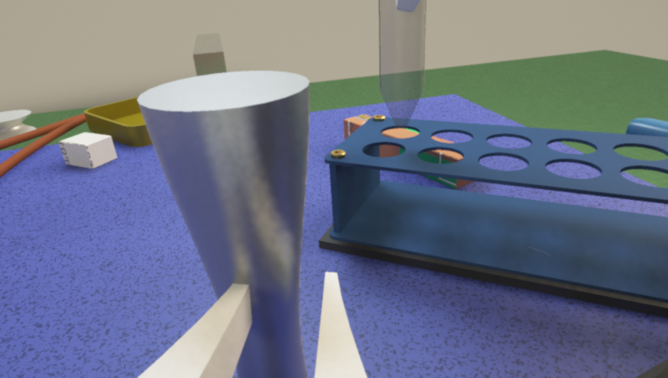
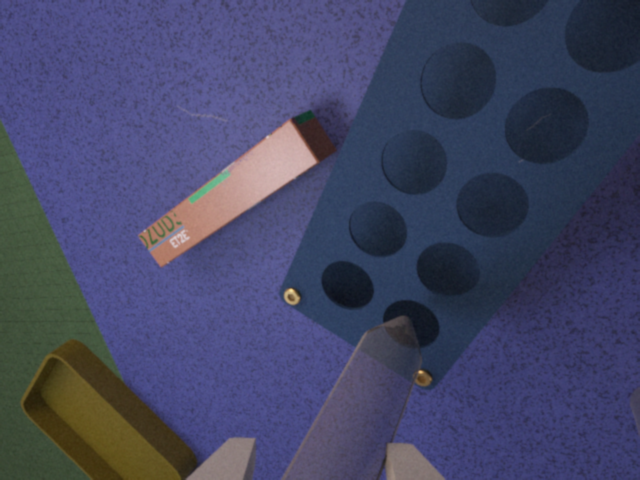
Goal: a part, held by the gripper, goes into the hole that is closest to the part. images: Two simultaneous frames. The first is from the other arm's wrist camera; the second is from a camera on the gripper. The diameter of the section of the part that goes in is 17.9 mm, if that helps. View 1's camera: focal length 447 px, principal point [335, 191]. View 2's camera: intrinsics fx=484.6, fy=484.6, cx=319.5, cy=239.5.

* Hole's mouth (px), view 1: [383, 149]
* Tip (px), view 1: [401, 126]
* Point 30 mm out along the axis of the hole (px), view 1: [383, 79]
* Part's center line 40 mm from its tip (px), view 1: [402, 27]
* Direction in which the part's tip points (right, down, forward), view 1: [0.06, 0.90, 0.44]
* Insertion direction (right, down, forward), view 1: [0.06, 0.90, 0.44]
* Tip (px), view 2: [404, 322]
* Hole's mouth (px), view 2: [410, 324]
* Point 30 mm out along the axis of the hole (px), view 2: [384, 383]
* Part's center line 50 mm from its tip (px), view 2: [348, 444]
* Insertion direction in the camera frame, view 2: [0.40, -0.40, 0.82]
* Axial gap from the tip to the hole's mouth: 9.8 mm
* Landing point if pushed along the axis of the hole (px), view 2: [412, 305]
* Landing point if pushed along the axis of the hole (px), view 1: [401, 148]
